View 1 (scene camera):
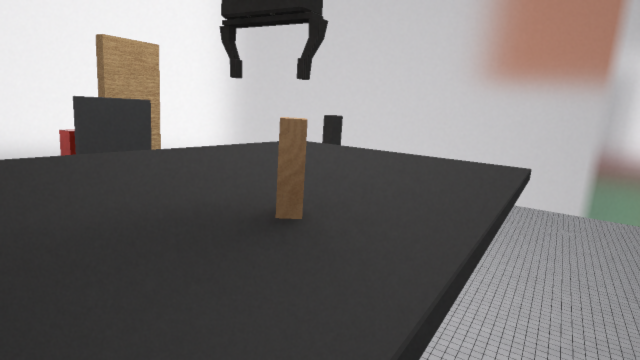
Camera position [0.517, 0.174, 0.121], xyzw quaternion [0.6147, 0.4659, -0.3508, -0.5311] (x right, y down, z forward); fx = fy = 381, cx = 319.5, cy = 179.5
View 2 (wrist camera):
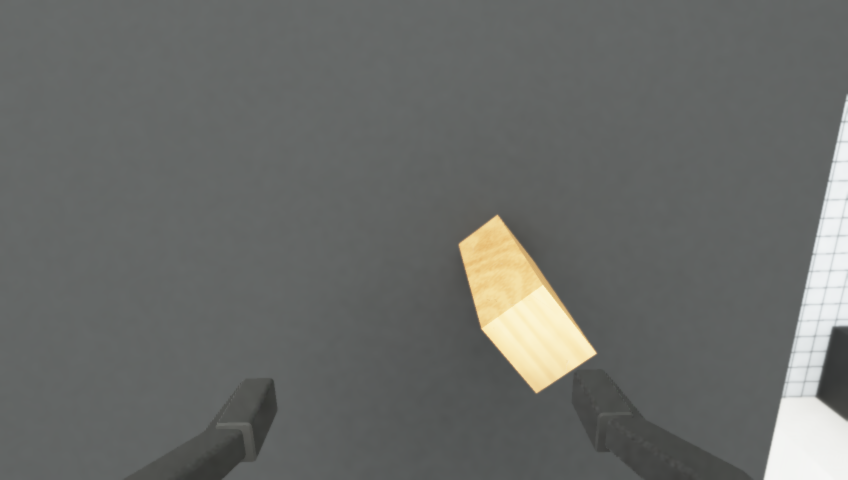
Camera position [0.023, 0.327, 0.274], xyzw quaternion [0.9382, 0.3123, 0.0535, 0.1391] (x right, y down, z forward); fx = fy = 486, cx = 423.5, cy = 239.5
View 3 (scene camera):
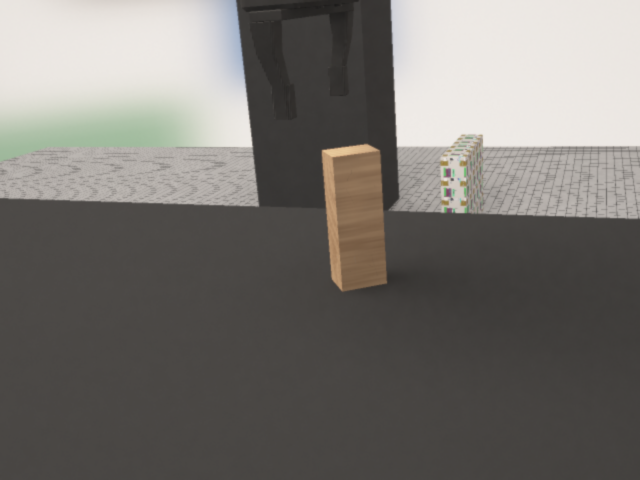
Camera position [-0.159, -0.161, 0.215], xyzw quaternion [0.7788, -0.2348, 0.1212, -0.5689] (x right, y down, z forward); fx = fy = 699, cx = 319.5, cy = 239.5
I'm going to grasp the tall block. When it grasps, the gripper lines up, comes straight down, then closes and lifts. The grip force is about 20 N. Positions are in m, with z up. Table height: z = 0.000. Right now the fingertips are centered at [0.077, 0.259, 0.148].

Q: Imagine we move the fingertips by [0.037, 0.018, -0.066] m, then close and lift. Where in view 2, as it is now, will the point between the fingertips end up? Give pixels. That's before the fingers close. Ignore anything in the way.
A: [515, 317]

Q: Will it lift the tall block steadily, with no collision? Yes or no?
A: Yes

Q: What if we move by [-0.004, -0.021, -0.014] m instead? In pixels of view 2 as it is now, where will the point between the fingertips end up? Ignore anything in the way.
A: [376, 403]

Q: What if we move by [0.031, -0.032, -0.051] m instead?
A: [434, 410]

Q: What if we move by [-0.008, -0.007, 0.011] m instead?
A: [387, 418]

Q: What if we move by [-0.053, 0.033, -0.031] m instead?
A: [353, 179]

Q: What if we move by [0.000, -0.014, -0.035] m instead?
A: [400, 361]

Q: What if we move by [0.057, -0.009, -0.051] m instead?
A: [515, 404]
